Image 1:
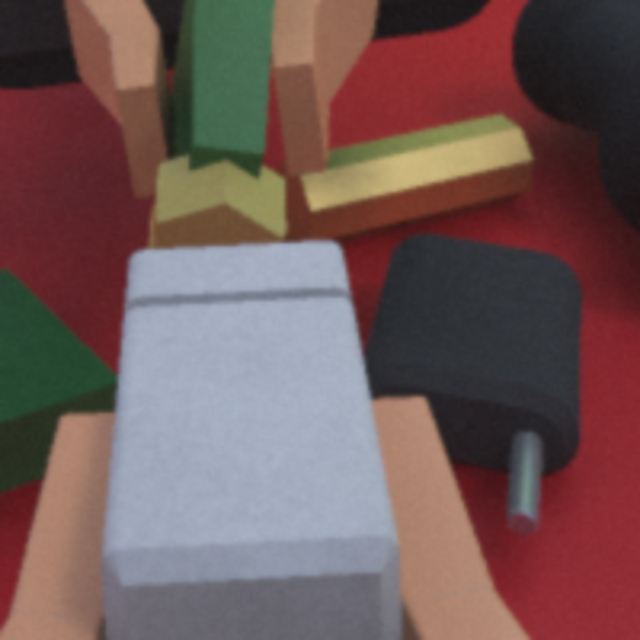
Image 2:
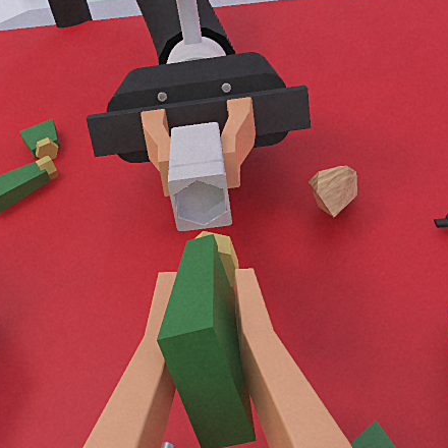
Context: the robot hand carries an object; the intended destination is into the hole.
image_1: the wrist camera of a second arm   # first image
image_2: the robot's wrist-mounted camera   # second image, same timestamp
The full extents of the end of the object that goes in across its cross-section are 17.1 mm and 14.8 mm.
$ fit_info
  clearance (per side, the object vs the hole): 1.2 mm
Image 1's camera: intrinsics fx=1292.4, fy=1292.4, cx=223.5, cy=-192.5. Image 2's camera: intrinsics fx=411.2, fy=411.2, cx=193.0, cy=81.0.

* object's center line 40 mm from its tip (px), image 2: [208, 367]
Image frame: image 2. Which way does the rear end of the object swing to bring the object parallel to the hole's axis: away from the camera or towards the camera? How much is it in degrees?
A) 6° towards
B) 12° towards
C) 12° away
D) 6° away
C
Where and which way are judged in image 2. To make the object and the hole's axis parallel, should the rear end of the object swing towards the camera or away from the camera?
away
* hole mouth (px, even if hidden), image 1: [240, 352]
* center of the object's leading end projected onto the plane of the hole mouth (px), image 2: [208, 208]
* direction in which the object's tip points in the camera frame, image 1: [-0.02, 0.43, -0.90]
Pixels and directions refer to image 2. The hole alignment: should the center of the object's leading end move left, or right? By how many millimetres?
left, 2.5 mm
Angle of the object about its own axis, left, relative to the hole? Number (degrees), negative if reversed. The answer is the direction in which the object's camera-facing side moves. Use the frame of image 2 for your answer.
11
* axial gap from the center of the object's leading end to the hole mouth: 20.4 mm
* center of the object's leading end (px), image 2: [211, 253]
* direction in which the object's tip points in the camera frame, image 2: [0.06, -0.21, 0.98]
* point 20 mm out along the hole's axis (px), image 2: [202, 247]
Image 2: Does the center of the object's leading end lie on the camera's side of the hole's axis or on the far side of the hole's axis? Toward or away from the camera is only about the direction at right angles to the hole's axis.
far side
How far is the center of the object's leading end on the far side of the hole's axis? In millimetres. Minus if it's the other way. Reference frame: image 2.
2.3
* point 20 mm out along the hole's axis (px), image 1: [234, 238]
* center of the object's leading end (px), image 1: [215, 257]
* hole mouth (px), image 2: [200, 203]
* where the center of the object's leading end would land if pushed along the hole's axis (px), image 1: [217, 376]
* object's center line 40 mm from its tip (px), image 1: [221, 46]
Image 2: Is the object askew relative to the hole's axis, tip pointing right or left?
right
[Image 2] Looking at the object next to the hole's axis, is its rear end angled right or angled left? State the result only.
left
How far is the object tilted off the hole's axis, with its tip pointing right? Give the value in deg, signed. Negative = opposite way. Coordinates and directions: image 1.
-2
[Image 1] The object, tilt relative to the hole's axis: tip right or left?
left
